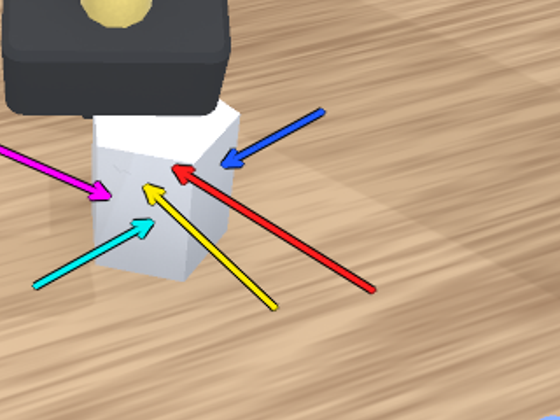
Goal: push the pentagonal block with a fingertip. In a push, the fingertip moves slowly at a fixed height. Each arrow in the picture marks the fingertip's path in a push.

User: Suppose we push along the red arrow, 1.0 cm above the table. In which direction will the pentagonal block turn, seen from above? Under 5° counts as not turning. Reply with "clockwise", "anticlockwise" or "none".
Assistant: anticlockwise
